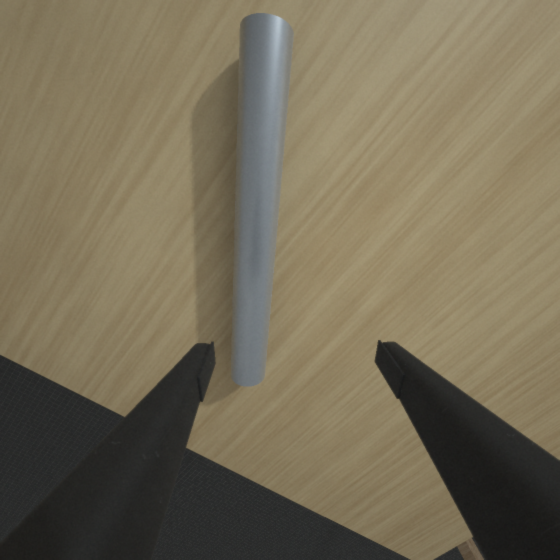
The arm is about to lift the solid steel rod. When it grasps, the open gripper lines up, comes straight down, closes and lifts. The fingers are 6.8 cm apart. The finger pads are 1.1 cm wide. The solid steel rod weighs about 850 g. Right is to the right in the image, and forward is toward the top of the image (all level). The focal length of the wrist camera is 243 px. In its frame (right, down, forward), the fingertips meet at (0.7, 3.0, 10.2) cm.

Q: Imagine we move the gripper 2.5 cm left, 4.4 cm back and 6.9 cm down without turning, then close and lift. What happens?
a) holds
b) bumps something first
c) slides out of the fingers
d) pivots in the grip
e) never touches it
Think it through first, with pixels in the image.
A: Open fingertips: (206, 345) and (298, 344)
Their height above the table: 1.0 cm
Way in: clear.
The fingers overlap it by 1.6 cm from their tips.
Width at the pads: 2.6 cm
Once gripped, the pads press on it head-on.
Weight: about 850 g
Center of mass: (255, 241), 7.9 cm horizontally from the middle of where it's gripped
That's more twist than the pads can resist.
Answer: d
